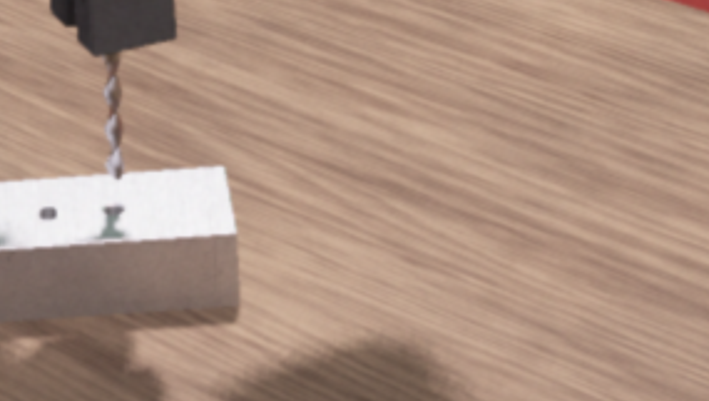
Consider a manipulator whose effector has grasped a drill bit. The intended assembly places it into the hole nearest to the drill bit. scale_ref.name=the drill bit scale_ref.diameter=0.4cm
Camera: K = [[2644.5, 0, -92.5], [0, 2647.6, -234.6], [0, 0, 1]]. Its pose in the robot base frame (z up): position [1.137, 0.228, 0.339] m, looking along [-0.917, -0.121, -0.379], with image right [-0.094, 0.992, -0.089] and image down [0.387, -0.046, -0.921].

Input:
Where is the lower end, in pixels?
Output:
[115, 176]
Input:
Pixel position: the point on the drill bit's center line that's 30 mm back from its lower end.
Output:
[111, 67]
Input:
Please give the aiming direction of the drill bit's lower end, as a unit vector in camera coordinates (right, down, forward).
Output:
[0.07, 0.86, 0.50]
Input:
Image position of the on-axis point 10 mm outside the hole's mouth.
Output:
[110, 170]
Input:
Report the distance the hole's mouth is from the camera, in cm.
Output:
60.2 cm
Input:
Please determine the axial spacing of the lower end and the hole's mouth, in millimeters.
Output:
8 mm
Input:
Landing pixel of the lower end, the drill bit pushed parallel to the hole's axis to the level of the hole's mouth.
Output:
[117, 207]
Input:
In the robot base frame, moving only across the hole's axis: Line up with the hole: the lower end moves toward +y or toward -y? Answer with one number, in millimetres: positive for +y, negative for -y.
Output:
-1
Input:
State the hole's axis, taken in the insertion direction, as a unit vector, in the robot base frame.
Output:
[0.00, 0.00, -1.00]
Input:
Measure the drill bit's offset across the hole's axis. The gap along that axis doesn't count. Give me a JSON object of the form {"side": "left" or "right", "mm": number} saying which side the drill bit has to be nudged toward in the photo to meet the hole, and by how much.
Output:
{"side": "left", "mm": 1}
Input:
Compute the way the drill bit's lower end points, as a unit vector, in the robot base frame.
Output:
[-0.14, -0.03, -0.99]
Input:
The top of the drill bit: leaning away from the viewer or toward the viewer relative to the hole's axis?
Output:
Toward
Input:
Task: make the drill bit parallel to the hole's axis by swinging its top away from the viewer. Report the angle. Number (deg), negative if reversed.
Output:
8
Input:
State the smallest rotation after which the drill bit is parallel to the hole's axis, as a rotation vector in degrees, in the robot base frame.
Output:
[2, -8, 0]
